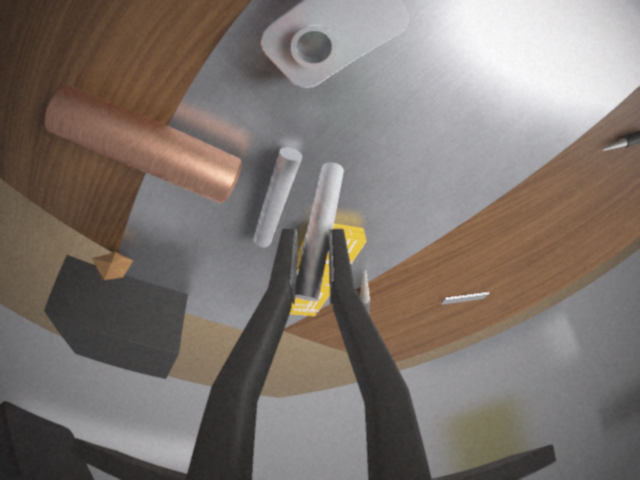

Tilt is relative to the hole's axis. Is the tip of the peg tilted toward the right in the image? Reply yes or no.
yes

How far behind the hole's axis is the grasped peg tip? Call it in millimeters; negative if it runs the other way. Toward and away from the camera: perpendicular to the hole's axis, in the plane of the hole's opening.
55.7

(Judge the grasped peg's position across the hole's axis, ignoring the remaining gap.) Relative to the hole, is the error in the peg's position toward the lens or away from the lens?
Away from the lens

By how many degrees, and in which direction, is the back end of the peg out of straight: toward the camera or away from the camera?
15°, away from the camera

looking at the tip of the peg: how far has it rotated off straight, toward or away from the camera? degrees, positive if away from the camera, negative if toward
-15°

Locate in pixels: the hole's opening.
(314, 47)

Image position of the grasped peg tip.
(332, 169)

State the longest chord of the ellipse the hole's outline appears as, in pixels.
36 px

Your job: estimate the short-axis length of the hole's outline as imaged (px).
32 px

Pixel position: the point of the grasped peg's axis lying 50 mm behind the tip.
(310, 273)

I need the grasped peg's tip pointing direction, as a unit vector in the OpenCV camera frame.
[0.19, -0.91, 0.36]

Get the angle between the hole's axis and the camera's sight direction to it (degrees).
11 deg

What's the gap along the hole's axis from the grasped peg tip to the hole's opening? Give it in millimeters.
Can't tell exactly from nearly end-on: roughly 0 to 5 mm. A look from the side would help.

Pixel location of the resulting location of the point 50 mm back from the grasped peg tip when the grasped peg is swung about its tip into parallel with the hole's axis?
(350, 256)

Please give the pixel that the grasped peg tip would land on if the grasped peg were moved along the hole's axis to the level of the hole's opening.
(332, 166)

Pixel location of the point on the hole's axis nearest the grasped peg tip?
(314, 48)

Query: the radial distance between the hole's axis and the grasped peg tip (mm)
56.0 mm
